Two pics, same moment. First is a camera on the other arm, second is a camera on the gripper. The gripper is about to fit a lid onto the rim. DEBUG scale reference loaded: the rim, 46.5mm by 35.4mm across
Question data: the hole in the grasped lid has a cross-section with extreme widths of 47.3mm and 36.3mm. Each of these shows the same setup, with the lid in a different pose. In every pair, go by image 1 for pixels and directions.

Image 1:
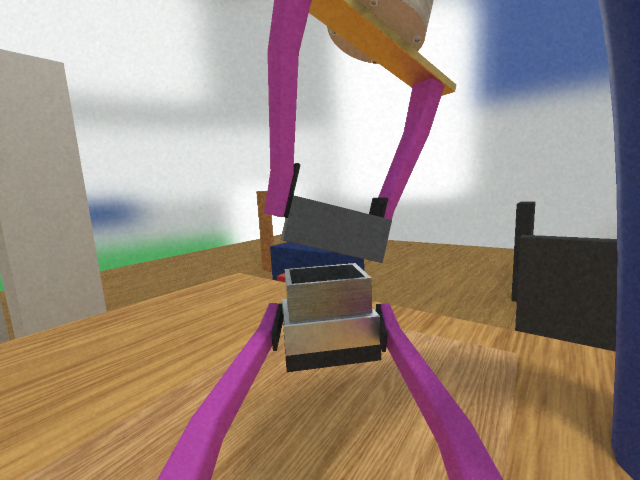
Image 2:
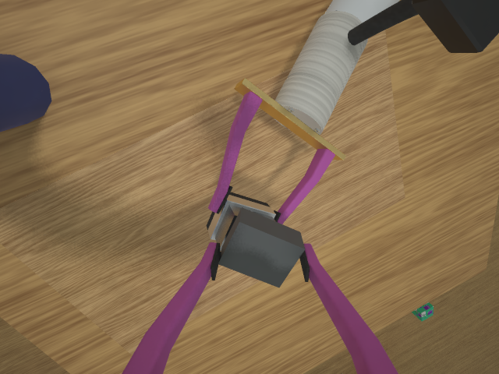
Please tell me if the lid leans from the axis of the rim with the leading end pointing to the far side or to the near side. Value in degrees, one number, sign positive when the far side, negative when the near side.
-11
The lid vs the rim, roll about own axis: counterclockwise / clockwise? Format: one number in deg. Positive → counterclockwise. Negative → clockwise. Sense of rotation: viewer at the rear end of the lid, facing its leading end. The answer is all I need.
0
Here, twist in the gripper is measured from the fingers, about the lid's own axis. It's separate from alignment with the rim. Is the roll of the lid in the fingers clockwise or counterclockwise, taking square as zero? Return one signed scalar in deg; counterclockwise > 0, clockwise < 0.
-25

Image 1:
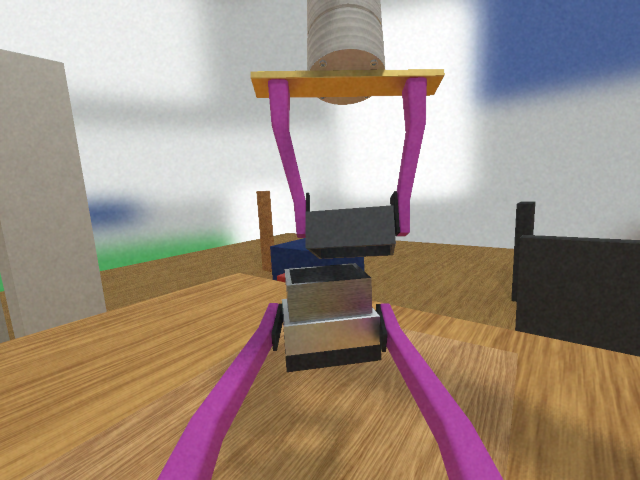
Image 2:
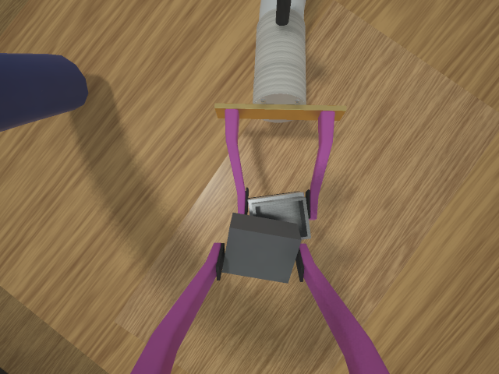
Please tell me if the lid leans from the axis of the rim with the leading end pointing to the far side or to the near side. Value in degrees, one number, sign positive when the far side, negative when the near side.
-22
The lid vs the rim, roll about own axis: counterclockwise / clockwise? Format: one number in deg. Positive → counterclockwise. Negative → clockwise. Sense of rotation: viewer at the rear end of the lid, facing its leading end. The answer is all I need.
-18
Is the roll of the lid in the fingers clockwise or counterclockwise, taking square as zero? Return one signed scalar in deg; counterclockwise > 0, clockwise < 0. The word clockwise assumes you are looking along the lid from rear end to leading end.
-11

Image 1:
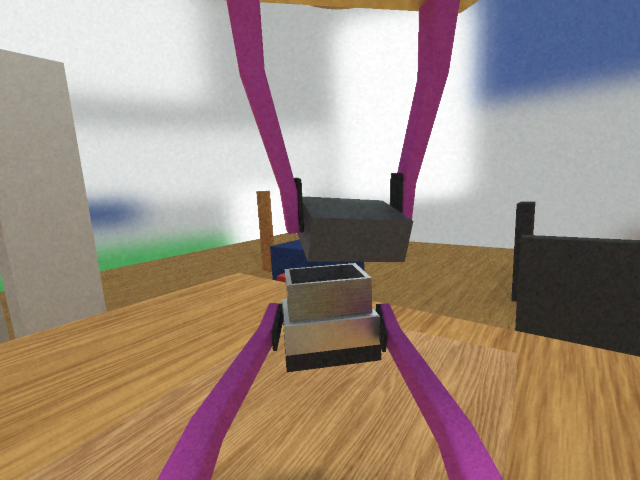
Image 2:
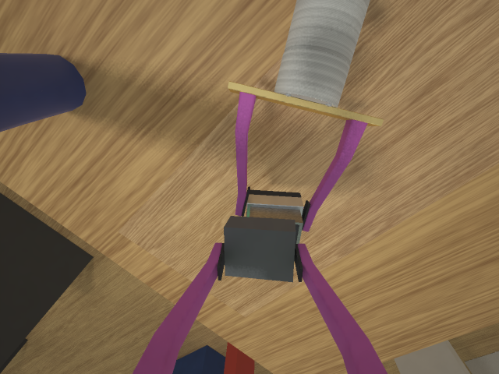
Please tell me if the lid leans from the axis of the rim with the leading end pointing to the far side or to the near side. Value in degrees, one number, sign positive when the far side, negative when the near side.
11
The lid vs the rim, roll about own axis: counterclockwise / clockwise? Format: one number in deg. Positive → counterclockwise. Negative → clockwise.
4
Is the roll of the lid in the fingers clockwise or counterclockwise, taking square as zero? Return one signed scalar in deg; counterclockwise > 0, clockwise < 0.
-1

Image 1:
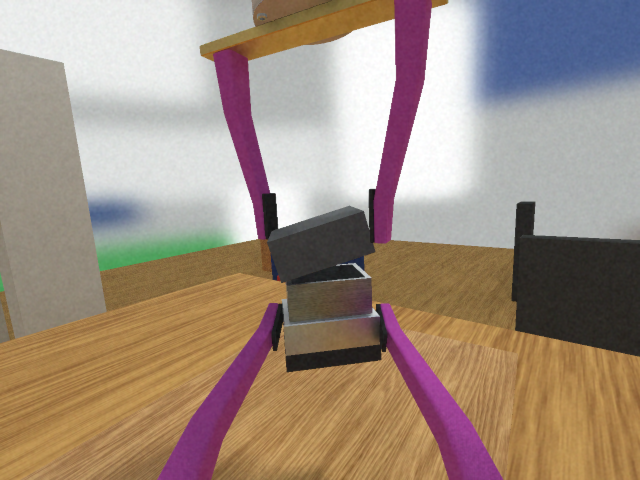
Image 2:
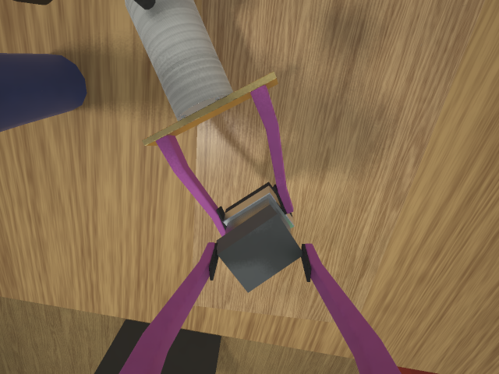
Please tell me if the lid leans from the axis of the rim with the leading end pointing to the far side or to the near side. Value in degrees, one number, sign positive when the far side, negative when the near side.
2
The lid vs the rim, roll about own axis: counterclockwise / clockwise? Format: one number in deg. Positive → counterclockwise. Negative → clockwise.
-3
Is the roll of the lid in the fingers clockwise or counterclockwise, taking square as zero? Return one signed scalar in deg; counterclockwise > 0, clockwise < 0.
32

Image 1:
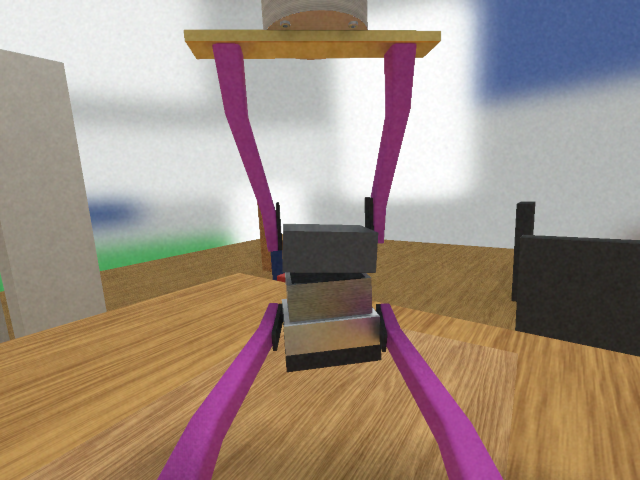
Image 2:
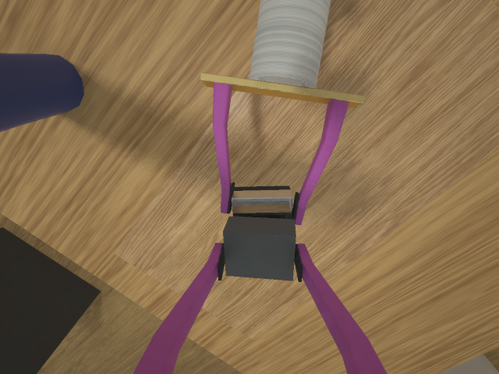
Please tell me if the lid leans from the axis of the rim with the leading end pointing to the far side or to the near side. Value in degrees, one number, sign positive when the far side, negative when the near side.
-1
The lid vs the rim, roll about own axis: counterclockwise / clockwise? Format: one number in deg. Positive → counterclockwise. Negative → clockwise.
-1
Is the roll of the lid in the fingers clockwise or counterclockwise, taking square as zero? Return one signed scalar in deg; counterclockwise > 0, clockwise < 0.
0

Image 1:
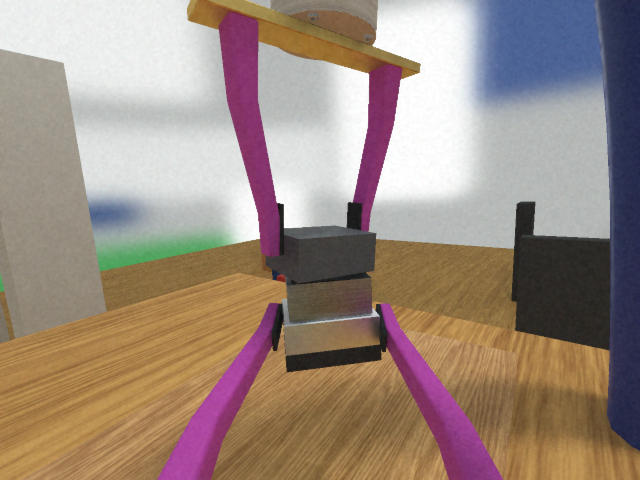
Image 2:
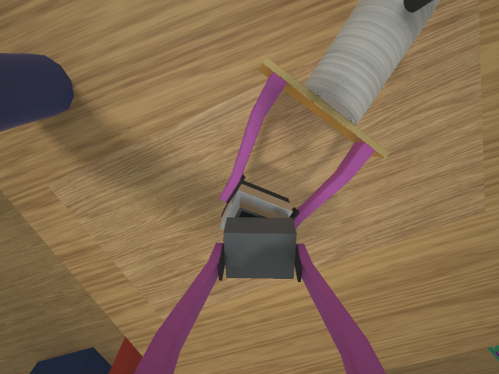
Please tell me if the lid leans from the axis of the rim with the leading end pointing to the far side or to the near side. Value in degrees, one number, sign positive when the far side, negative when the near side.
0
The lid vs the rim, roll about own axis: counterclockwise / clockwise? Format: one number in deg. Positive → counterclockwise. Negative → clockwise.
25
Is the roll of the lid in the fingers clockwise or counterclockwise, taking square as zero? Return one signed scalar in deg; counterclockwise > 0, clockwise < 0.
0
